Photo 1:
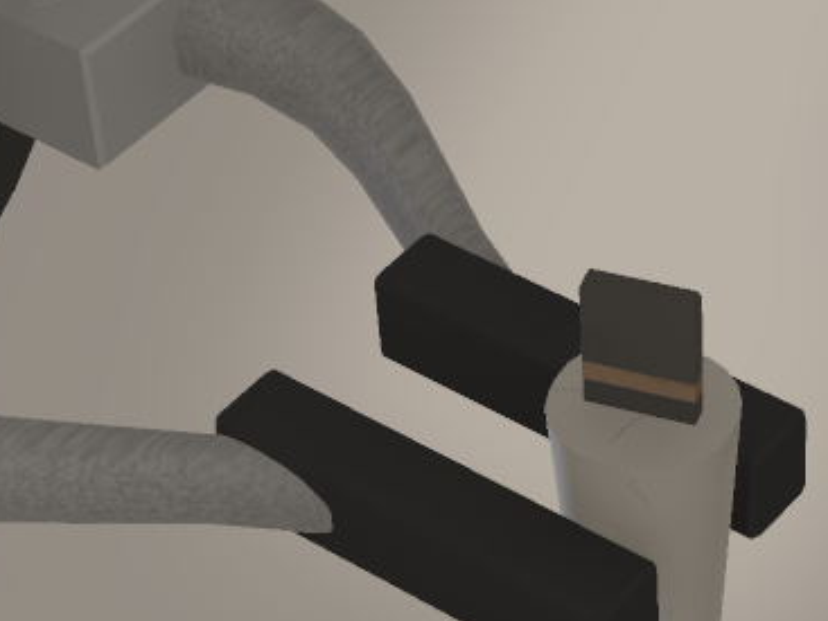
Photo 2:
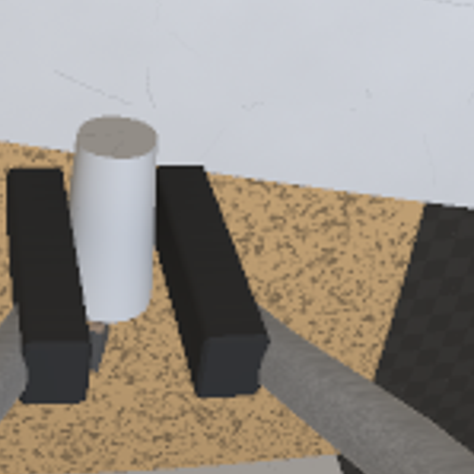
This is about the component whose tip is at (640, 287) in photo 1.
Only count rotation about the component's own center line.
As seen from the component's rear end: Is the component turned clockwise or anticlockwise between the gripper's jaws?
clockwise

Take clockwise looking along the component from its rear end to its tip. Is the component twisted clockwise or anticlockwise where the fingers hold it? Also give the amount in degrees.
clockwise, 17°

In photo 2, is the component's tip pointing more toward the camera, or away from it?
away

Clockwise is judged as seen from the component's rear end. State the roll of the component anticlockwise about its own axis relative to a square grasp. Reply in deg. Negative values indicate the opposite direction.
-17
